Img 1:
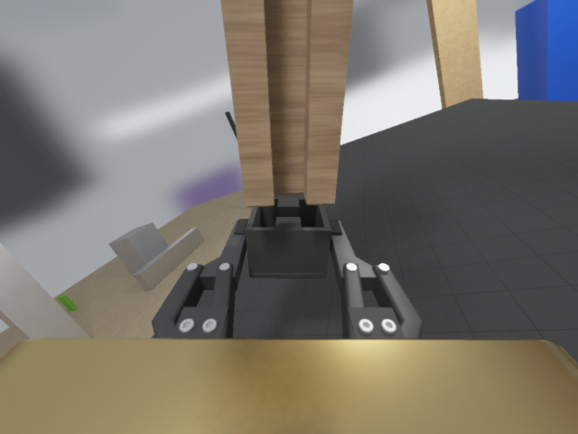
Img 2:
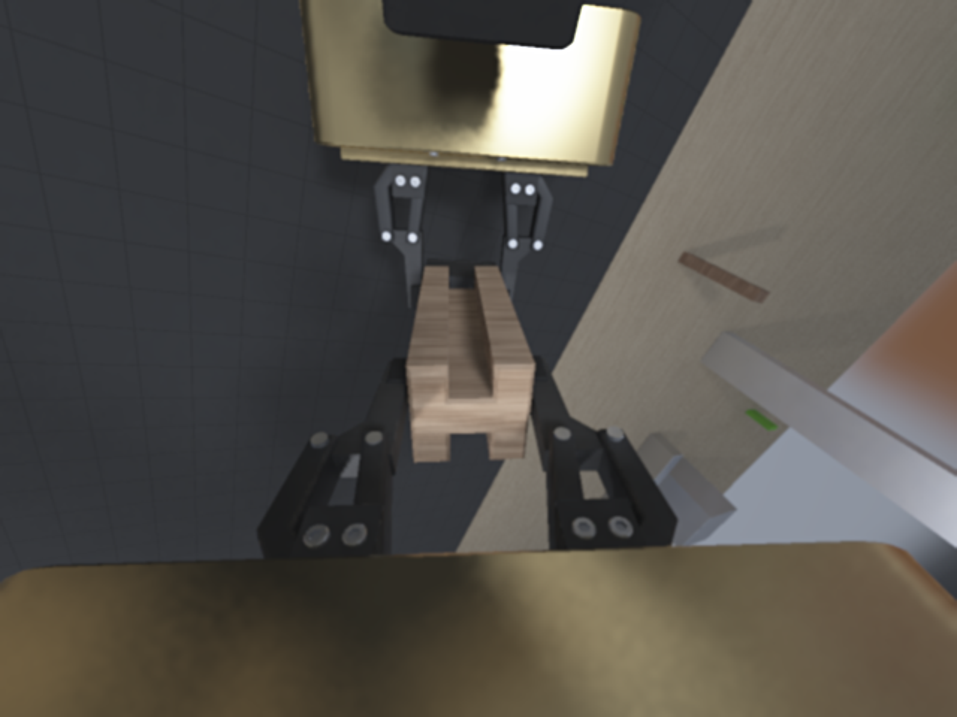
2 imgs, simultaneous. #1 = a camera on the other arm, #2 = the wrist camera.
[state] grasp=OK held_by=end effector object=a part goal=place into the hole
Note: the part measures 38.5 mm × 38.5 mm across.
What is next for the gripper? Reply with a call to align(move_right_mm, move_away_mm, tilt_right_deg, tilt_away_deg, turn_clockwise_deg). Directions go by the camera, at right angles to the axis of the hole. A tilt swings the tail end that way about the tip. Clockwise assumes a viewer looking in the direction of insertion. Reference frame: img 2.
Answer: align(-1.0, 16.4, -1, 2, 3)
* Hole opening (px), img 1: (288, 211)
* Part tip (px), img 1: (288, 189)
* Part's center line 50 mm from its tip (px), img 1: (286, 72)
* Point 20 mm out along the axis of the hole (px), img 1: (288, 179)
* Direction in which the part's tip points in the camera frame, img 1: [0.01, 0.87, 0.50]
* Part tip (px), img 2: (461, 300)
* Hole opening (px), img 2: (460, 311)
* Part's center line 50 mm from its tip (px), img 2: (464, 340)
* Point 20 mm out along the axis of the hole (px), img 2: (460, 326)
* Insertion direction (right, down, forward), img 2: [-0.04, -0.53, 0.85]
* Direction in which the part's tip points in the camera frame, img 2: [-0.07, -0.49, 0.87]
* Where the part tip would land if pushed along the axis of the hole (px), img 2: (461, 286)
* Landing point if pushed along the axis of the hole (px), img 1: (288, 224)
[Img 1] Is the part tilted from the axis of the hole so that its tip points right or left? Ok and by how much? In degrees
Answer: Right, 1.1°
